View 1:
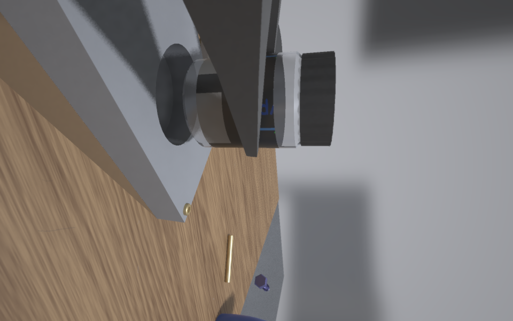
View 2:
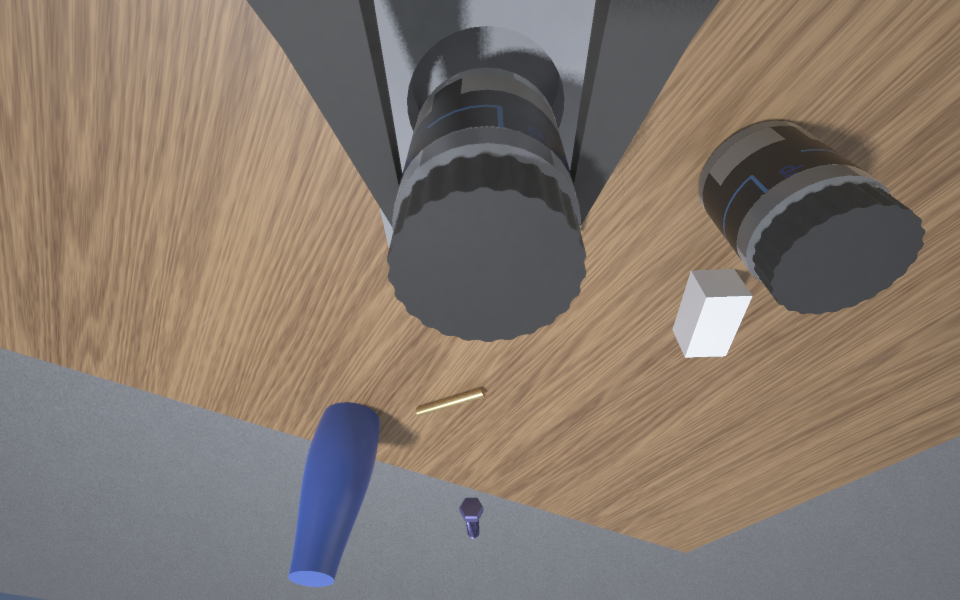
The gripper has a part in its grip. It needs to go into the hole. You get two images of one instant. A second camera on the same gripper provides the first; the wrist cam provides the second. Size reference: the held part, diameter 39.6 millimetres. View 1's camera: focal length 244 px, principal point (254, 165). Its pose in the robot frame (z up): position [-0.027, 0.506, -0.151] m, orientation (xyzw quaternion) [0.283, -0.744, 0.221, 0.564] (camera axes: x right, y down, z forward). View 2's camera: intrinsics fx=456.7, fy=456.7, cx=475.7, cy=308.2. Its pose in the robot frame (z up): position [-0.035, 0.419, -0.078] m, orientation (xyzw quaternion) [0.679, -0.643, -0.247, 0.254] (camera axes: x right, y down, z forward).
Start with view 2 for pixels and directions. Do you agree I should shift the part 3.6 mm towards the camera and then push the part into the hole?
Not yet. Swing the part's tail end 8 degrees away from the camera, pivoting on its leading end. Then make that move, and guide it straight in.
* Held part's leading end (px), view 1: (202, 105)
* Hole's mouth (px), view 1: (181, 97)
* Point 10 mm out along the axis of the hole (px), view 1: (201, 99)
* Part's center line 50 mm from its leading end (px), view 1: (310, 101)
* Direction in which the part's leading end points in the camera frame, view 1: [-0.97, -0.03, 0.23]
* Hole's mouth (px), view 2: (485, 111)
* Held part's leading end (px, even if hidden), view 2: (485, 141)
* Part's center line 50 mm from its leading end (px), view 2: (486, 249)
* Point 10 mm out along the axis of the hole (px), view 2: (485, 131)
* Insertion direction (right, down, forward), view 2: [0.01, -0.80, 0.60]
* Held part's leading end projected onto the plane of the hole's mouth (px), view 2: (485, 123)
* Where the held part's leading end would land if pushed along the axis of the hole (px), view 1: (183, 103)
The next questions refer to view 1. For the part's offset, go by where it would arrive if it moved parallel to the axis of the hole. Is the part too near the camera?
No
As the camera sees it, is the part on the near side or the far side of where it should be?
the far side
